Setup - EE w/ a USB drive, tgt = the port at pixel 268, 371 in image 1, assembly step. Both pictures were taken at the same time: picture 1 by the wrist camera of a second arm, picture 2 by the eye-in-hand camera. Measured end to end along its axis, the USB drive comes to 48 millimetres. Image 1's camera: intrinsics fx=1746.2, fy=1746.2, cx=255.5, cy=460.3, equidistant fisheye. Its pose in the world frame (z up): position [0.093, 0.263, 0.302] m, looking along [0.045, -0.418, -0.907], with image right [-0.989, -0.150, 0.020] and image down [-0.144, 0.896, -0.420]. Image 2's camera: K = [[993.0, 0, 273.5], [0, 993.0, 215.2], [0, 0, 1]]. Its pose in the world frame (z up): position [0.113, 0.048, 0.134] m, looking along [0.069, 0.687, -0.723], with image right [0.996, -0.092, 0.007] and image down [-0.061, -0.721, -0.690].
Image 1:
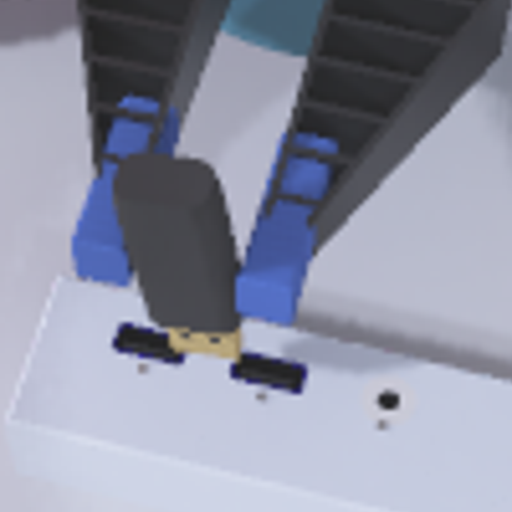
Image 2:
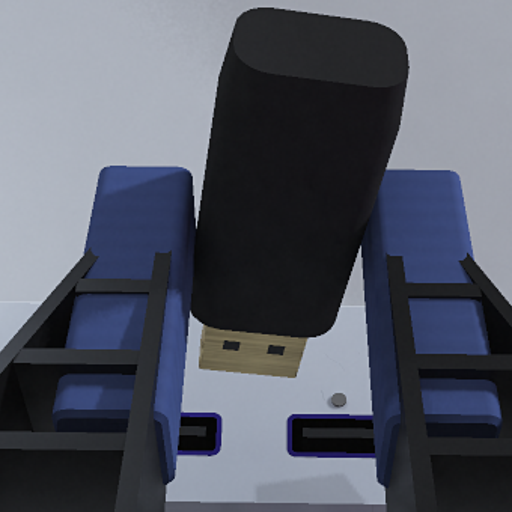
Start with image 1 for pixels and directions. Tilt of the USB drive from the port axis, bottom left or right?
Right

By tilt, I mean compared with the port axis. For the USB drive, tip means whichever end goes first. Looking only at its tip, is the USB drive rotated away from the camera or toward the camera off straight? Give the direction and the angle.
Toward the camera, 3°

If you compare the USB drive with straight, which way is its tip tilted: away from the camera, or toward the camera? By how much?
Toward the camera, 3 degrees

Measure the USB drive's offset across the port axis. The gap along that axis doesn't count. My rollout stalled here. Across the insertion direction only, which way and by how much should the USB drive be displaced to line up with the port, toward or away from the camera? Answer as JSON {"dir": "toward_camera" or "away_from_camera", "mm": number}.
{"dir": "away_from_camera", "mm": 1}
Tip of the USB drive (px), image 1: [208, 344]
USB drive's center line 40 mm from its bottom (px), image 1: [172, 211]
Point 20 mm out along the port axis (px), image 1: [272, 317]
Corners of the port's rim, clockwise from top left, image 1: [239, 352], [305, 368], [299, 391], [231, 375]
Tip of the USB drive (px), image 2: [247, 359]
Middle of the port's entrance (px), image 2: [167, 433]
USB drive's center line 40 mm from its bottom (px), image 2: [305, 117]
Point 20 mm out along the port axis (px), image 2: [155, 340]
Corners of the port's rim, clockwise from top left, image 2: [121, 416], [217, 417], [215, 451], [117, 449]
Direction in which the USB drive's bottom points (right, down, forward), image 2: [-0.15, 0.67, 0.72]
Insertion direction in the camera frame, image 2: [-0.01, 0.69, 0.72]
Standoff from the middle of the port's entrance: 12 mm
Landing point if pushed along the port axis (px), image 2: [248, 411]
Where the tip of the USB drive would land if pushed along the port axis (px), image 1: [208, 375]
